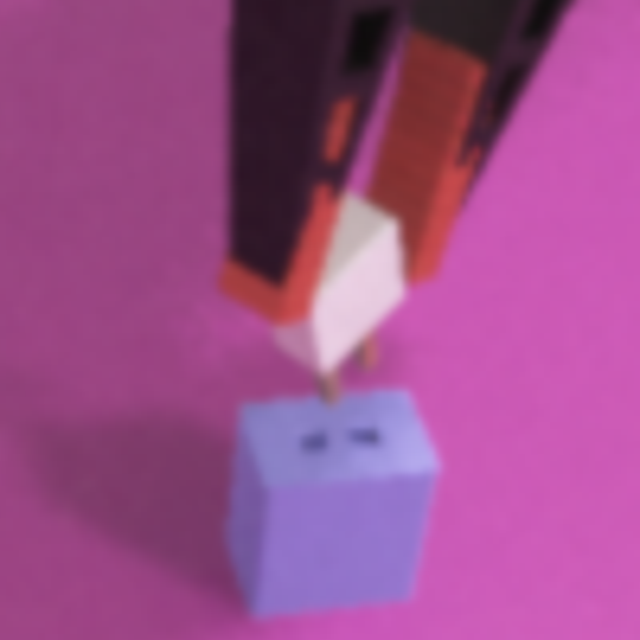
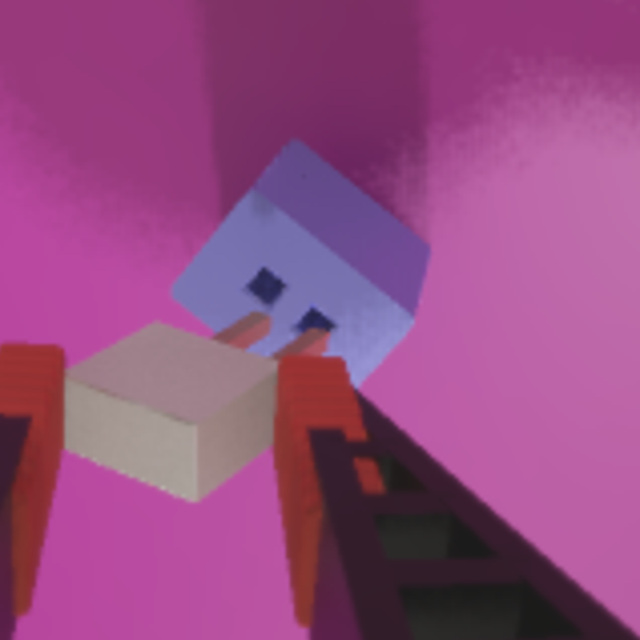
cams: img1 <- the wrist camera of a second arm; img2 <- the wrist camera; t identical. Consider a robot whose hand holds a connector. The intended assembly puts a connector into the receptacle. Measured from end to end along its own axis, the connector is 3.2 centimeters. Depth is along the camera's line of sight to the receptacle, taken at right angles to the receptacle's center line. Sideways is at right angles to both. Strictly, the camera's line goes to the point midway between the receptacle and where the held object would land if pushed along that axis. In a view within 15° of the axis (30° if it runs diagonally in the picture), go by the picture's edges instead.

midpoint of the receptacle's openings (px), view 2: [290, 307]
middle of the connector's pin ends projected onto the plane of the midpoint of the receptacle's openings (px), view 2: [304, 302]
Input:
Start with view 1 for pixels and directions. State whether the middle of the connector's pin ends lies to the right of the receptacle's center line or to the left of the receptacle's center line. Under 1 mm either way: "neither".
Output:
neither
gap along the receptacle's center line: 9 mm
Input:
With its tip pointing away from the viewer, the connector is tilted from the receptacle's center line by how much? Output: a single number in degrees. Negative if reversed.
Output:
18
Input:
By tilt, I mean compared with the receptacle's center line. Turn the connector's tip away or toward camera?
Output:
toward
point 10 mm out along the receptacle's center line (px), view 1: [345, 385]
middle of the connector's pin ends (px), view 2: [290, 330]
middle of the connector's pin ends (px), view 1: [348, 380]
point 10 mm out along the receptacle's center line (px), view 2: [274, 337]
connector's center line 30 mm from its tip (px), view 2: [137, 430]
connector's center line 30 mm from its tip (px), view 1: [329, 255]
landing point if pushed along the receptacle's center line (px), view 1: [341, 428]
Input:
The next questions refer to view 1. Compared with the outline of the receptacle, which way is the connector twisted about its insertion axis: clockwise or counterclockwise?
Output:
It's twisted counterclockwise.
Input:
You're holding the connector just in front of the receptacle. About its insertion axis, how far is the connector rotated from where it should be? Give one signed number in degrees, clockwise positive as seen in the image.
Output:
-34°
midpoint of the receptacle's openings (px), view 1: [338, 437]
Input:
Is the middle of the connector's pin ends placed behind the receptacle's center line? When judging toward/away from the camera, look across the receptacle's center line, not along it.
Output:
yes
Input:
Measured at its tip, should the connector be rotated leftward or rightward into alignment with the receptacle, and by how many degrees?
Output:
Leftward, 10°
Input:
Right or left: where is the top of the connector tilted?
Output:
left
